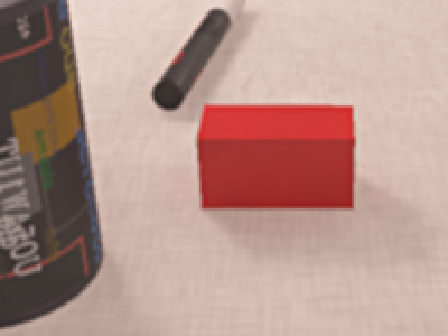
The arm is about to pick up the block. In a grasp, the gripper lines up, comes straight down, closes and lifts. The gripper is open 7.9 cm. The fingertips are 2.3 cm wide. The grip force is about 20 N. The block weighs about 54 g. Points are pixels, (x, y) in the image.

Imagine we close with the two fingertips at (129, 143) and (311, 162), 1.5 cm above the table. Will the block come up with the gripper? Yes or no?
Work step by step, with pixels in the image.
Way in: a finger hits the block at (320, 113).
Answer: No
